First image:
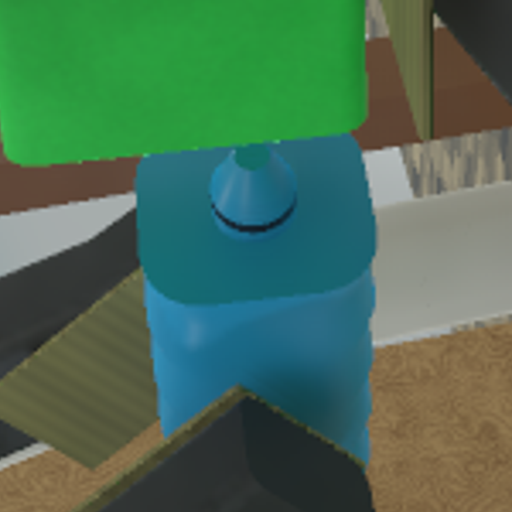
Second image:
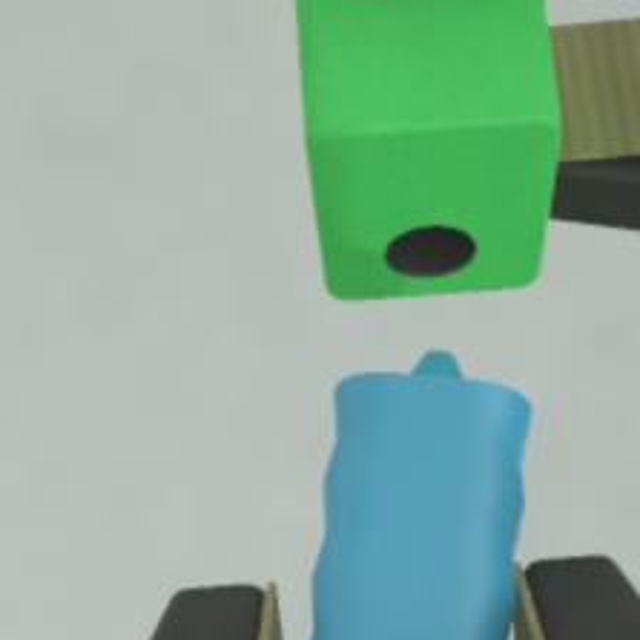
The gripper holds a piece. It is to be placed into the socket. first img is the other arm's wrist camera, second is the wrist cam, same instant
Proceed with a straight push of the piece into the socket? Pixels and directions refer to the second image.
No. Tilt the piece's rear end 10.2° right, pivoting on its tip. Then push it straight in.
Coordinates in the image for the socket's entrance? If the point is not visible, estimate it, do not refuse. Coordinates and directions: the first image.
[245, 49]
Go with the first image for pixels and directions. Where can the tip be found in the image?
[251, 154]
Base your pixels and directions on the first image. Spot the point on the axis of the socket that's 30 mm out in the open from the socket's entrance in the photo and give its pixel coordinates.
[261, 318]
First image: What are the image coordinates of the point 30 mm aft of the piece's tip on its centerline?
[261, 352]
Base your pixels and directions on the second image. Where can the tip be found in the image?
[439, 357]
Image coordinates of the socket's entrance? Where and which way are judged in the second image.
[430, 252]
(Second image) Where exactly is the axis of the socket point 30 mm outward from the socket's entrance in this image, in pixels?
[459, 548]
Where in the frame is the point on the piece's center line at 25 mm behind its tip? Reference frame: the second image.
[414, 613]
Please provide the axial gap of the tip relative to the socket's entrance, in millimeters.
11.1 mm
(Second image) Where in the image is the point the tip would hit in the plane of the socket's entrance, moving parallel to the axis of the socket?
[429, 253]
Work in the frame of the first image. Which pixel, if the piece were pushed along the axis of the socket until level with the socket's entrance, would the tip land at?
[245, 48]
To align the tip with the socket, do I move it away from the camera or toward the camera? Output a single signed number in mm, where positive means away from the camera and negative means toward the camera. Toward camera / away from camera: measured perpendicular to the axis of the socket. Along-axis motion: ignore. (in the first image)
-0.1
